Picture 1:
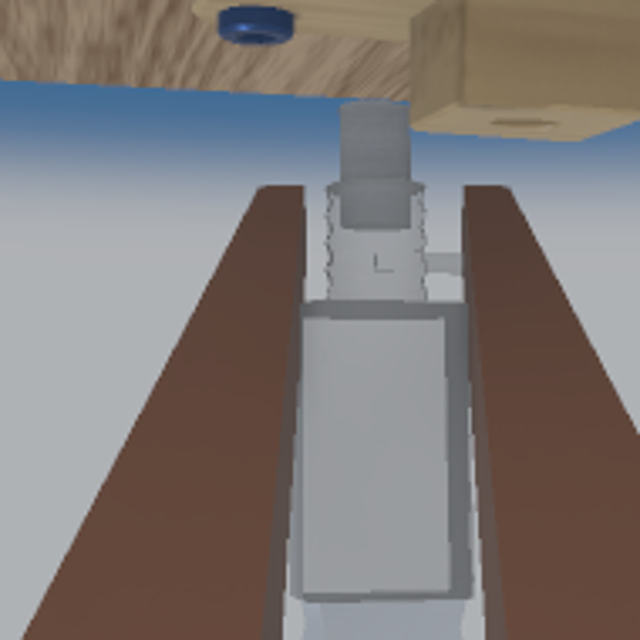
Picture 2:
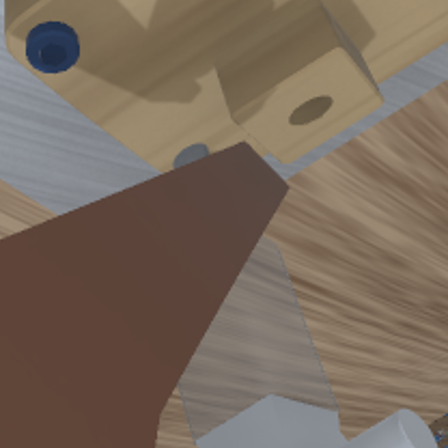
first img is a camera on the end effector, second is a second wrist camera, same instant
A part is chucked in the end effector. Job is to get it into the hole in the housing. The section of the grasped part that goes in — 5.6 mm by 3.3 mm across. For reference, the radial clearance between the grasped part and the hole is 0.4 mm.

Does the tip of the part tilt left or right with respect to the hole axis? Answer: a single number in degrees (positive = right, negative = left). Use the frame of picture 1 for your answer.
-2

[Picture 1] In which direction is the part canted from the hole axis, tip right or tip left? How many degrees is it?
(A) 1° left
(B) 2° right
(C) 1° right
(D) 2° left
D
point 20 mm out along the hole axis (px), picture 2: [368, 238]
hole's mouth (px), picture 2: [311, 111]

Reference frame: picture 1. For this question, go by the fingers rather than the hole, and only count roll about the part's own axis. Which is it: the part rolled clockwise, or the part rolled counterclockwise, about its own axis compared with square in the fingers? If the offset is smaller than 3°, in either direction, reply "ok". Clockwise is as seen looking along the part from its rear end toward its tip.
clockwise
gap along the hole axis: 0.06 cm
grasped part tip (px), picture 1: [374, 106]
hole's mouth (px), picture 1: [526, 124]
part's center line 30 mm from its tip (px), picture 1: [378, 499]

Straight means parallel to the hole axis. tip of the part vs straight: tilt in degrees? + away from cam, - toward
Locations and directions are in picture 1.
+5°

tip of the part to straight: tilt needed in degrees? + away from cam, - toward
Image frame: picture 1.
-5°

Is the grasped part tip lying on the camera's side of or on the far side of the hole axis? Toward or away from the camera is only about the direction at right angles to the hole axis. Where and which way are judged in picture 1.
camera's side

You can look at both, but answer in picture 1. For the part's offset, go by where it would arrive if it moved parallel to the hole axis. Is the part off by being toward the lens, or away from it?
Toward the lens, 11.1 mm.
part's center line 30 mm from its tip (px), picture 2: [247, 367]
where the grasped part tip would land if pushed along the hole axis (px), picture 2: [189, 152]
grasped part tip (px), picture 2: [190, 156]
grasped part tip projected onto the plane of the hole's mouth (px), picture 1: [374, 98]
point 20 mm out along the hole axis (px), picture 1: [526, 360]
